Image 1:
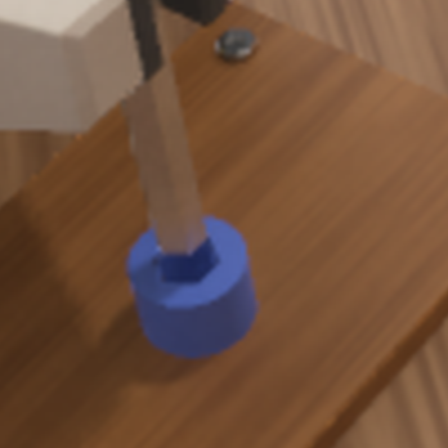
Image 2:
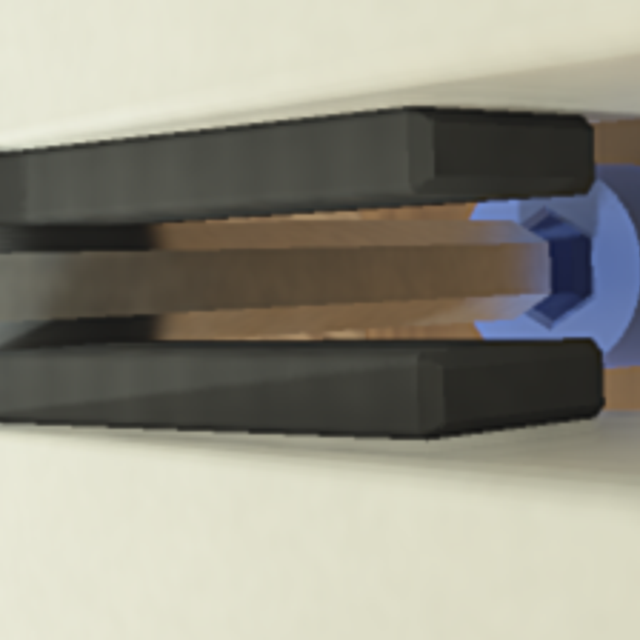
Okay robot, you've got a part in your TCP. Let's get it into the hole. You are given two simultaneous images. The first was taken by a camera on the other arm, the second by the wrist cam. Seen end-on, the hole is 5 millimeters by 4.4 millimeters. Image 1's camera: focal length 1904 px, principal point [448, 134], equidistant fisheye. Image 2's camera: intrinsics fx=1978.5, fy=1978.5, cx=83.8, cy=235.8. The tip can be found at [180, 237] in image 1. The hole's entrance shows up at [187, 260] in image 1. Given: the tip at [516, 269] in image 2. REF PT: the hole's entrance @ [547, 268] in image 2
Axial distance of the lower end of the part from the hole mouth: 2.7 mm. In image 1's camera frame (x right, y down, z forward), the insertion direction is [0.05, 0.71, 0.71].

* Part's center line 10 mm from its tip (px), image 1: [160, 150]
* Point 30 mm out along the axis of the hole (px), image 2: [76, 285]
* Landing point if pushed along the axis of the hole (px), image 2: [549, 267]
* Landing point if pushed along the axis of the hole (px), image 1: [185, 259]

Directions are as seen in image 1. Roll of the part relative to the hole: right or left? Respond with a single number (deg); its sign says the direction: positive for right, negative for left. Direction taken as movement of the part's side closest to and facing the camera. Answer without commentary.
0

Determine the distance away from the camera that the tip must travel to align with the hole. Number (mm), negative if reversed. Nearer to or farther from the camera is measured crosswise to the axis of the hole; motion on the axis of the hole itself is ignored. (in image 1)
-0.1

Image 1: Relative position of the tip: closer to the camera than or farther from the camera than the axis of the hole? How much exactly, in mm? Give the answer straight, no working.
0.1 mm farther
